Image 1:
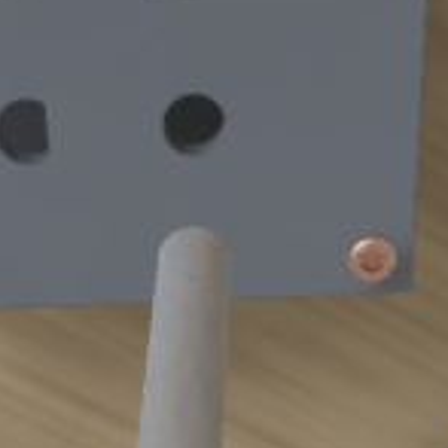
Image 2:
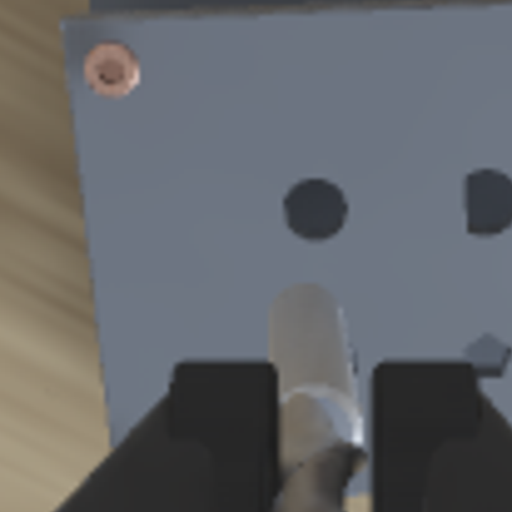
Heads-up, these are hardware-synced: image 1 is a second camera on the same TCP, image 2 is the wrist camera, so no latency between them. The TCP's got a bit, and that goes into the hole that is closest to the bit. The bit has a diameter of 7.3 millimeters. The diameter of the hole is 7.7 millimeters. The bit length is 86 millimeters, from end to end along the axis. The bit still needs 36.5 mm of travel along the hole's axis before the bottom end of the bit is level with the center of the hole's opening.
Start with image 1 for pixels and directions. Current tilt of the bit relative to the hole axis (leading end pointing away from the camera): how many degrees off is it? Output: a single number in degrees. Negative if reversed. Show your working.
Leading end at (195, 255)
20 mm back along its center line: (185, 374)
If it were straight, that would be at (196, 347)
The difference has a component of 27.8 px away from the camera
At about 9.89 px/mm, that's 27.8 / 9.89 = 2.8 mm
Its back end leans asin(2.8 / 20) = 8° that way, so its leading end points toward the camera
=> -8

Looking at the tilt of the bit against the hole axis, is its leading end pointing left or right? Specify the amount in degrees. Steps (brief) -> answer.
Leading end at (195, 255)
20 mm back along its center line: (185, 374)
If it were straight, that would be at (196, 347)
The difference has a component of 11.2 px left
At about 11.03 px/mm, that's 11.2 / 11.03 = 1.0 mm
Its back end leans asin(1.0 / 20) = 3° that way, so its leading end points right
=> Right, 3 deg

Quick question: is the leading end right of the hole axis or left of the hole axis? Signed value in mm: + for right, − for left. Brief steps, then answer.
Leading end at (195, 255), hole at (194, 125)
Gap along the axis ≈ 36.5 mm
Pushed straight in, it lands at (194, 130)
Its miss has a component of 0.1 px left
Scale that way ≈ 8.27 px/mm
Offset = 0.1 / 8.27 = 0.0 mm
=> 0.0

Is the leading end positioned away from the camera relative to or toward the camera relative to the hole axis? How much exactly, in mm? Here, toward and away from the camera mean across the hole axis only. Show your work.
Image 1: leading end at (195, 255), hole at (194, 125)
Image 2: leading end at (305, 317), hole at (315, 210)
Let g be the gap along the axis, d the offset away from image 1's camera, and s the offset to the right in image 1
s ≈ 0.0 mm
In image 1 it looks 12.5 mm out along the axis: 0.33 g + 0.95 d = 12.5
In image 2 it looks 10.4 mm out along the axis: 0.3 g - 0.95 d + 0.1 s = 10.4
Solving: g = 36.3 mm, d = 0.5 mm
=> Away, 0.5 mm
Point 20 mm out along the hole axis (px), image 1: (194, 188)
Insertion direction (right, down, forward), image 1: [0.00, -0.61, 0.80]
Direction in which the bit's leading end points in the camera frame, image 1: [0.05, -0.71, 0.70]
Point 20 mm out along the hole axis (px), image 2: (310, 266)
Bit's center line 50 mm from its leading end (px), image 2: (318, 481)
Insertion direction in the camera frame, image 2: [0.00, -0.43, 0.90]
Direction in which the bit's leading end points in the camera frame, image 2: [-0.05, -0.29, 0.95]
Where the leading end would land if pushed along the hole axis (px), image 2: (315, 205)
